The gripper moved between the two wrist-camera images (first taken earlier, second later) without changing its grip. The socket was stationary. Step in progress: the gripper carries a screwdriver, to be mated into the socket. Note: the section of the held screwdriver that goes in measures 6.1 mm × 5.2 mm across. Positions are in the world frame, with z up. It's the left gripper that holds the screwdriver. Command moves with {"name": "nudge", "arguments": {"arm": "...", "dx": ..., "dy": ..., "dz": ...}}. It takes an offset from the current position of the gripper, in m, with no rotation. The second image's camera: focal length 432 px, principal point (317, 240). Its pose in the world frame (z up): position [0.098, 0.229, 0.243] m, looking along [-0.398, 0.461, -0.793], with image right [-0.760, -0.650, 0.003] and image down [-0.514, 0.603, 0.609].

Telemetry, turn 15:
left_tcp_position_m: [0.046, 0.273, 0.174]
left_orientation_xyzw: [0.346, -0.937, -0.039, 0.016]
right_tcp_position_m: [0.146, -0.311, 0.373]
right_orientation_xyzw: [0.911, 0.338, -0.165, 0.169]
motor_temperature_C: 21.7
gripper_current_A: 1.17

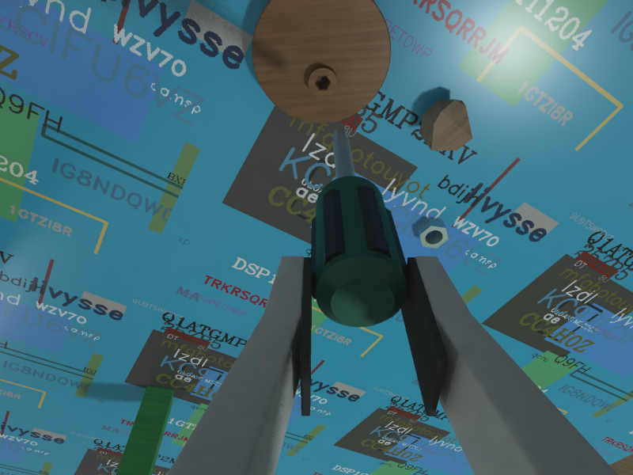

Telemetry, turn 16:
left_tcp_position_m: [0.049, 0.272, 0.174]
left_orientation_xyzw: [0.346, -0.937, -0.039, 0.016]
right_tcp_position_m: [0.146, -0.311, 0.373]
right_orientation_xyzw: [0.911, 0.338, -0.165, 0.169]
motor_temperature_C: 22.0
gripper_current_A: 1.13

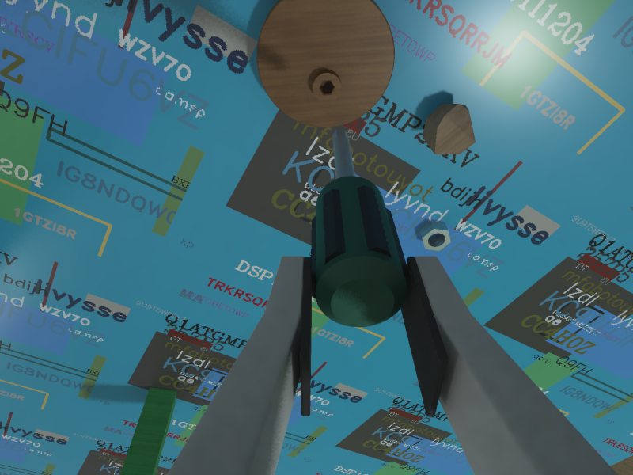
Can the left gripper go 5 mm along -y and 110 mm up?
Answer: {"name": "nudge", "arguments": {"arm": "left", "dx": 0.000, "dy": -0.005, "dz": 0.110}}
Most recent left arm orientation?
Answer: [0.346, -0.937, -0.039, 0.016]
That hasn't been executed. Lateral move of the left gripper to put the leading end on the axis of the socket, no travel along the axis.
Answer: {"name": "nudge", "arguments": {"arm": "left", "dx": 0.005, "dy": 0.001, "dz": 0.000}}
